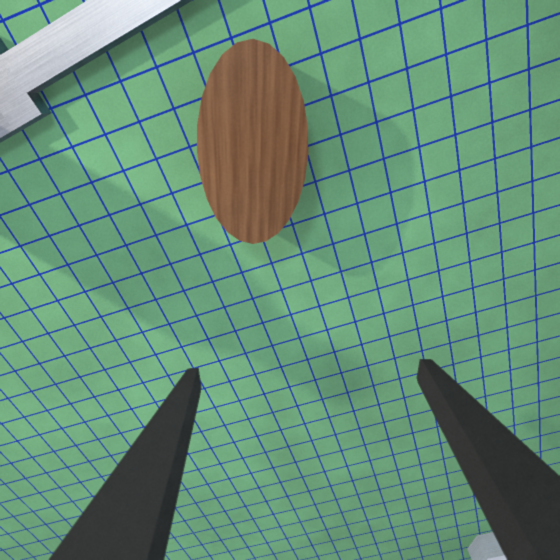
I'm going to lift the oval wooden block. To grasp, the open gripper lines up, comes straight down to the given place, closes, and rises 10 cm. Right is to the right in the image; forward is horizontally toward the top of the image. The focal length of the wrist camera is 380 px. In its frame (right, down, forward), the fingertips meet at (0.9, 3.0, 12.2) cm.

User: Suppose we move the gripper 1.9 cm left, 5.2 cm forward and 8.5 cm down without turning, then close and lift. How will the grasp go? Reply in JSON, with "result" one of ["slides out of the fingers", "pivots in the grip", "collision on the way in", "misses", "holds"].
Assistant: {"result": "holds"}

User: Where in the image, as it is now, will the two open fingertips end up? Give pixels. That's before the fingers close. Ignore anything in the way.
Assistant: (177, 165) and (329, 160)

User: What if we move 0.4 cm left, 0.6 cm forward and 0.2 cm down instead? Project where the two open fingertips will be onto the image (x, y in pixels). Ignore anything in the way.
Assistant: (187, 359) and (406, 350)

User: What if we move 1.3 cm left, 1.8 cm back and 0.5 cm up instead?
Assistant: (163, 432) and (375, 423)

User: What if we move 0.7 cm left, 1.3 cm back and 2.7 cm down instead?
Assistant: (197, 357) and (371, 350)

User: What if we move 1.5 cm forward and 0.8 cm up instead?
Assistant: (190, 356) and (436, 346)
